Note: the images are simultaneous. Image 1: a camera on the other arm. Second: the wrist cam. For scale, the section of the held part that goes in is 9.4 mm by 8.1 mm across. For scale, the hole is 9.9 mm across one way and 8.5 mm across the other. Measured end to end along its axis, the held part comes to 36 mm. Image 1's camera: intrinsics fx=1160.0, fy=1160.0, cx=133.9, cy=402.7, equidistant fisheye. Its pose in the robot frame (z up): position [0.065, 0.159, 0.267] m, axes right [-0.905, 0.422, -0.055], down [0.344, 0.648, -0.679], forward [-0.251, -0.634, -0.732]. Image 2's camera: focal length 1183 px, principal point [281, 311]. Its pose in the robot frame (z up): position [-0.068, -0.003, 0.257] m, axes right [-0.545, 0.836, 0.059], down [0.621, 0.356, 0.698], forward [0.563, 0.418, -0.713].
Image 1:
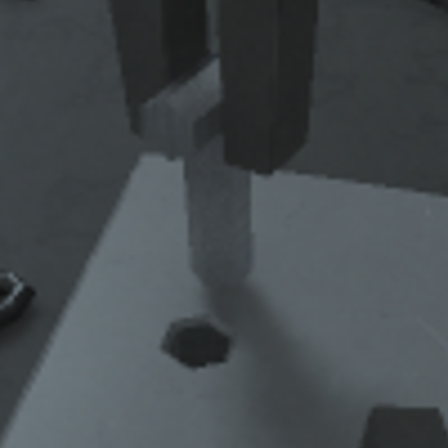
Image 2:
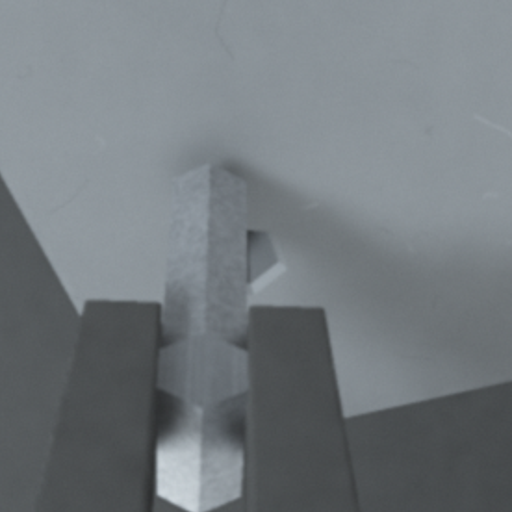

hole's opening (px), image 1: [199, 341]
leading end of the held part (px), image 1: [221, 272]
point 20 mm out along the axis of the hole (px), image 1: [197, 233]
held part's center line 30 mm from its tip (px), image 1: [213, 102]
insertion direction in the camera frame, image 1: [0.06, 0.68, 0.73]
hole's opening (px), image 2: [239, 261]
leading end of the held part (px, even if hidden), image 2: [209, 193]
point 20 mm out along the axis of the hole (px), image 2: [246, 383]
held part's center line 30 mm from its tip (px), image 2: [202, 392]
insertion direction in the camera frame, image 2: [-0.06, -0.70, 0.71]
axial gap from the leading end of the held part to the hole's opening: 2.4 mm
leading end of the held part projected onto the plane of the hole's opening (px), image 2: [208, 180]
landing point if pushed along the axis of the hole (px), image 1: [221, 284]

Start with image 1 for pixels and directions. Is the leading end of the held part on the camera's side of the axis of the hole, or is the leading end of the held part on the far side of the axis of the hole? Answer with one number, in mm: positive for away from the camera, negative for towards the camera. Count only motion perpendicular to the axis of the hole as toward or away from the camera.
+12.5

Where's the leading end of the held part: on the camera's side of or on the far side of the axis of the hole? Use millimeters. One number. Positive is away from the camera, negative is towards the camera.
+12.5

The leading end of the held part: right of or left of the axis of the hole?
right

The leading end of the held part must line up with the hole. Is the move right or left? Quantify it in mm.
left, 3.4 mm

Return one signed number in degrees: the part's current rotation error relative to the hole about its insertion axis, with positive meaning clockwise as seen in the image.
19.2

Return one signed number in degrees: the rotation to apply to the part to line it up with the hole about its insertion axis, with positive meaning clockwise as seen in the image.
-19.2

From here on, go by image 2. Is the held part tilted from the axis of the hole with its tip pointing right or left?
right

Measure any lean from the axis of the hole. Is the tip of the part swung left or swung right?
It's swung right.
